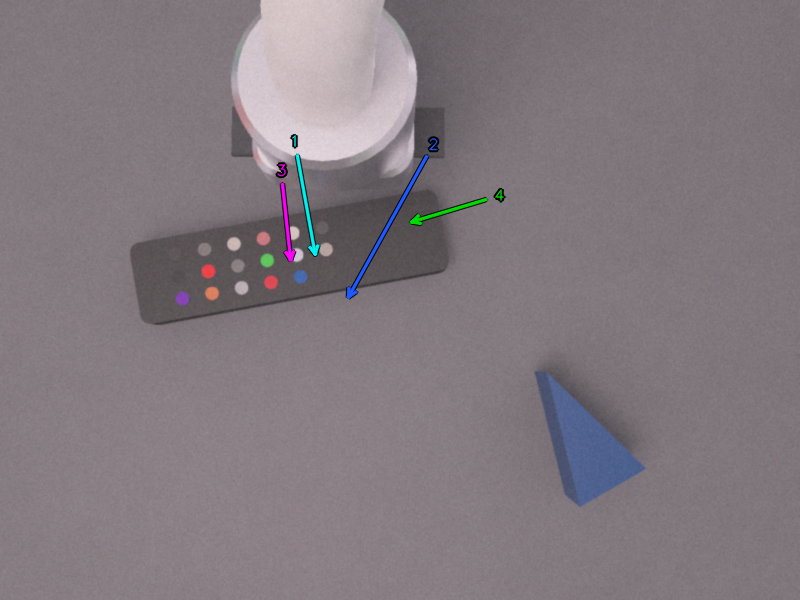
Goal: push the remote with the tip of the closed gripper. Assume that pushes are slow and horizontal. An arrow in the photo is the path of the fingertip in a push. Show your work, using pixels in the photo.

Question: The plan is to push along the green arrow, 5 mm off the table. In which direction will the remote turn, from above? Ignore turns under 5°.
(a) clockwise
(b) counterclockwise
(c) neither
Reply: Center of mass: (291, 258)
Path: (485, 199) to (411, 221)
Looking along the push, its line passes 1 mm right of the center of mass.
That leaves almost no lever to turn it.
Answer: c
